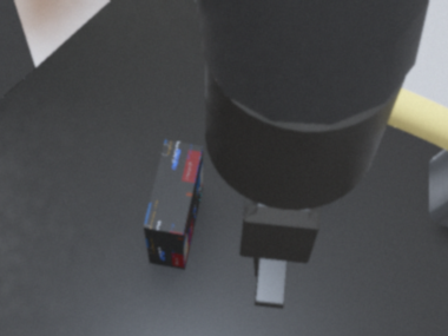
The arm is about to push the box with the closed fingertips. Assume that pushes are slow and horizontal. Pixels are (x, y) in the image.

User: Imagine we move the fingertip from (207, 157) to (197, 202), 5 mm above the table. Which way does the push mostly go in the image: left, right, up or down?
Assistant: down

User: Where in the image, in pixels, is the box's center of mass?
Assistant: (175, 206)

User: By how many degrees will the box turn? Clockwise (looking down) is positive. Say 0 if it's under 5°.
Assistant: 8
